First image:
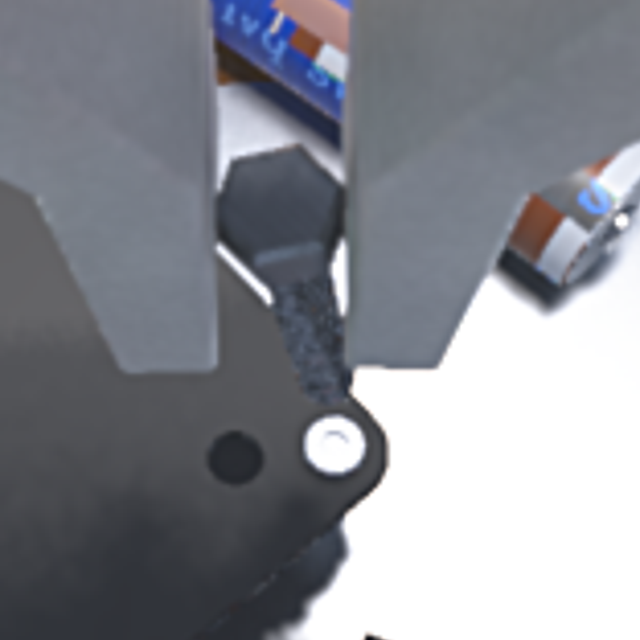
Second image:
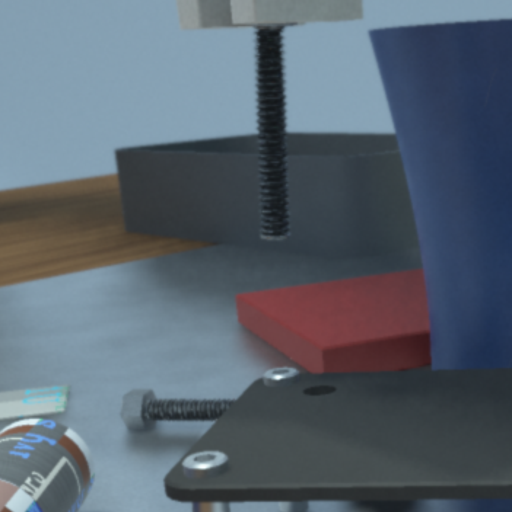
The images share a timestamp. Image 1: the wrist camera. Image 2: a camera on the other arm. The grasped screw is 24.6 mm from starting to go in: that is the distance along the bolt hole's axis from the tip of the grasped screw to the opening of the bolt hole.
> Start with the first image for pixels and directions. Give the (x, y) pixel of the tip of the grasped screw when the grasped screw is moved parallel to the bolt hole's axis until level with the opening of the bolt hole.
(321, 457)
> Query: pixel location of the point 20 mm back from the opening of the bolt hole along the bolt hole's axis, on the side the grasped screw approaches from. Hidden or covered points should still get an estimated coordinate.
(229, 395)
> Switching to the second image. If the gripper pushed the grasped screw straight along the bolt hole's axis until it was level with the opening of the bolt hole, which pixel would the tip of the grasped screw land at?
(289, 382)
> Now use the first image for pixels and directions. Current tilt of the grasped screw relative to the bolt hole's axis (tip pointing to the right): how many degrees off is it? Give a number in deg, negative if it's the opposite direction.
6
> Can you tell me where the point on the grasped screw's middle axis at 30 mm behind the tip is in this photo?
(289, 244)
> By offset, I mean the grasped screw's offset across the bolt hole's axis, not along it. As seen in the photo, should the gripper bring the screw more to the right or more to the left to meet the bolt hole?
It should bring it more to the left.
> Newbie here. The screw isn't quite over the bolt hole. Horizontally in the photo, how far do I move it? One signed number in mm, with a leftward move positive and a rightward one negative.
+8 mm
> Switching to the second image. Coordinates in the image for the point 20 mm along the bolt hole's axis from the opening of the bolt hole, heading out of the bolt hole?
(308, 269)
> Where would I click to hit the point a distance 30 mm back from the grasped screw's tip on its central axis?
(269, 43)
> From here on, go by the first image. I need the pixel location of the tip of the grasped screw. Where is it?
(328, 378)
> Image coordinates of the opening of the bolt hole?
(235, 458)
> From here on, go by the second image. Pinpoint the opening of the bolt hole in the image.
(319, 390)
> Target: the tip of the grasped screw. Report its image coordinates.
(275, 236)
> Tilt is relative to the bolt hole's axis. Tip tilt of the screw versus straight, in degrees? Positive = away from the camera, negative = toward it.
+5°
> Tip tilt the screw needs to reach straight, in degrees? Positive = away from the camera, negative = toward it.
-5°
